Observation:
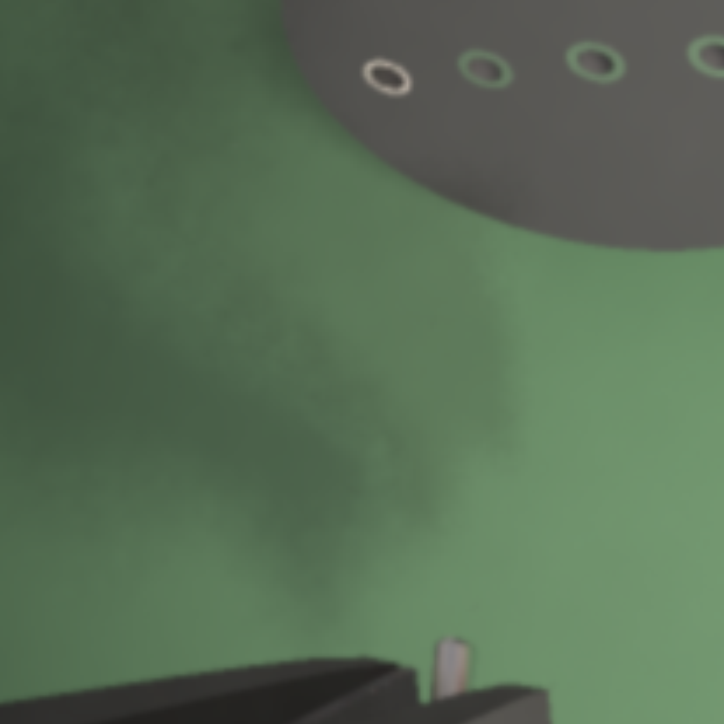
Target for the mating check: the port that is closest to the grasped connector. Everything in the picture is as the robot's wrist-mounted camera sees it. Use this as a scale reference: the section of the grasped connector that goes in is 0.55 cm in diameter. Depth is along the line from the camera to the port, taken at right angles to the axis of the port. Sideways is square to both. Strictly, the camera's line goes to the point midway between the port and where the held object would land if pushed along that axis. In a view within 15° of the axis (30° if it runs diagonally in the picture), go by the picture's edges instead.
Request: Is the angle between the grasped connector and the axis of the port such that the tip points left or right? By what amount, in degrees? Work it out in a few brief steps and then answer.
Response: Tip at (457, 640)
10 mm back along its center line: (449, 720)
If it were straight, that would be at (446, 720)
The difference has a component of 2.5 px right
At about 7.99 px/mm, that's 2.5 / 7.99 = 0.3 mm
Its tail end leans asin(0.3 / 10) = 2° that way, so its tip points left
So: 2° left
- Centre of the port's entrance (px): (595, 62)
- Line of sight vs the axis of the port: 55°
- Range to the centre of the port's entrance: 16.5 cm
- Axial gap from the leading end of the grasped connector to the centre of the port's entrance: 86.4 mm
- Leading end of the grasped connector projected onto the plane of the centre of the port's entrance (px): (595, 64)
